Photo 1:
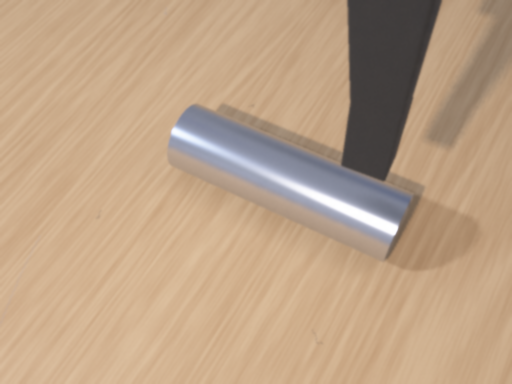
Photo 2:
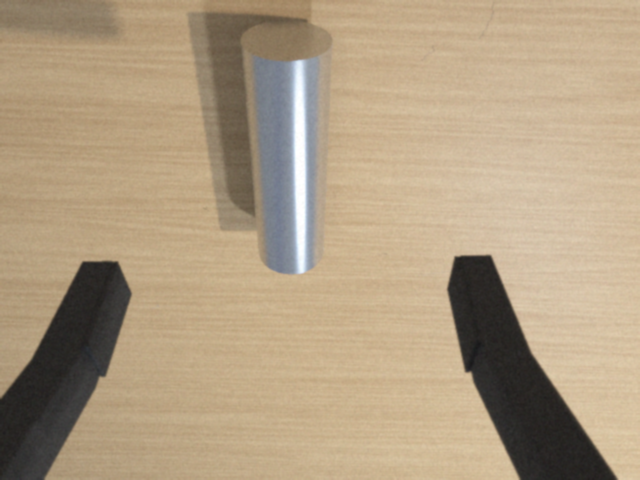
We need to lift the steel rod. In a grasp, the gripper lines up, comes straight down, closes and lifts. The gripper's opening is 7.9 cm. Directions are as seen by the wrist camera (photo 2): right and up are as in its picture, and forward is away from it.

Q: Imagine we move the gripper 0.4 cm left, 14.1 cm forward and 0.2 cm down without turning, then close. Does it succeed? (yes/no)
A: no

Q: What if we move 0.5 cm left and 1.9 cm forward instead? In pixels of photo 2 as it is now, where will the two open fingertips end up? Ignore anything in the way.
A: (132, 272) and (415, 268)

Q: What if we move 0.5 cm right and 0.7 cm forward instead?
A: (157, 275) and (464, 270)
